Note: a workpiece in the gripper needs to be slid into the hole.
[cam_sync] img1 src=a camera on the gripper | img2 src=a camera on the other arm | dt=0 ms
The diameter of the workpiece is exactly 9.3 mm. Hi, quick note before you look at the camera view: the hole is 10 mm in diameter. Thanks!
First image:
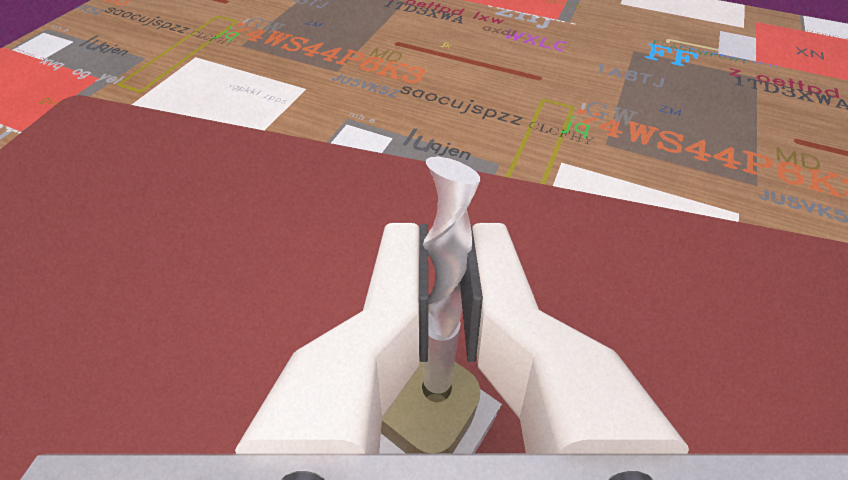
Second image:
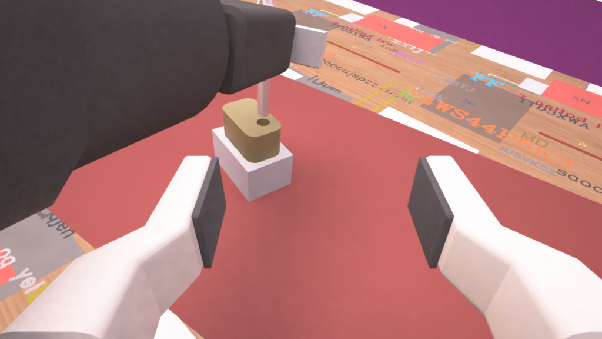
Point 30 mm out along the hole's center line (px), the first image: (439, 351)
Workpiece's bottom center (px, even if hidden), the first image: (437, 380)
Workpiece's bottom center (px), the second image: (263, 114)
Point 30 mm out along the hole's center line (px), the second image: (263, 86)
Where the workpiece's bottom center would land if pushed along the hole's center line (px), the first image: (437, 387)
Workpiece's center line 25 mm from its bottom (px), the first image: (439, 348)
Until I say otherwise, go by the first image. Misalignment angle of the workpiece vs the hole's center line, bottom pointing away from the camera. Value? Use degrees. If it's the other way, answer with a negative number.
0
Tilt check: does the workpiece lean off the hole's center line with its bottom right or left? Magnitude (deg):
0°
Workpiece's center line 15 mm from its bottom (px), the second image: (263, 96)
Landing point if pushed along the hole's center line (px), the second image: (263, 122)
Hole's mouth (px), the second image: (263, 122)
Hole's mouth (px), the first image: (436, 387)
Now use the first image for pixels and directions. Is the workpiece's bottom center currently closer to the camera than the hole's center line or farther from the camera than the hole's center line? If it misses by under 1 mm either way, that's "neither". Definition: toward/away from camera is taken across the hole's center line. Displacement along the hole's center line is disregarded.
neither
